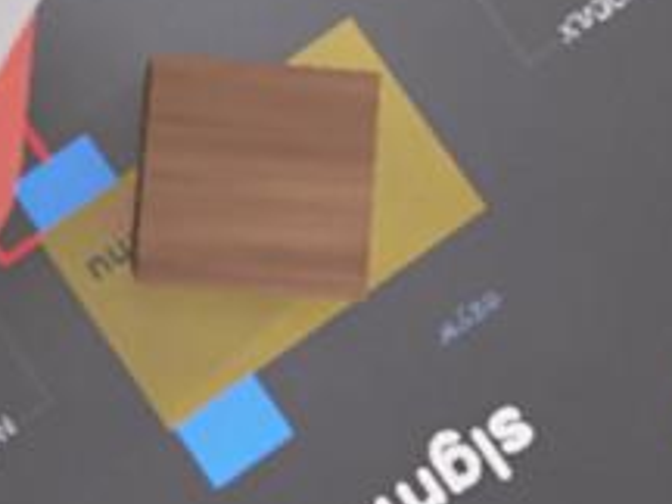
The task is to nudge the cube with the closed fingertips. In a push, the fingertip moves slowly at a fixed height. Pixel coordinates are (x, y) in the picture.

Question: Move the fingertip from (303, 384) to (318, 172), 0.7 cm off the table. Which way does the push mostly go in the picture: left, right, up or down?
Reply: up

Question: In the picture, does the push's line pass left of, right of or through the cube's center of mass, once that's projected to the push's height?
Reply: Right of it

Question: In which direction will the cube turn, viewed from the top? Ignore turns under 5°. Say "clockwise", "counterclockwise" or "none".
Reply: counterclockwise
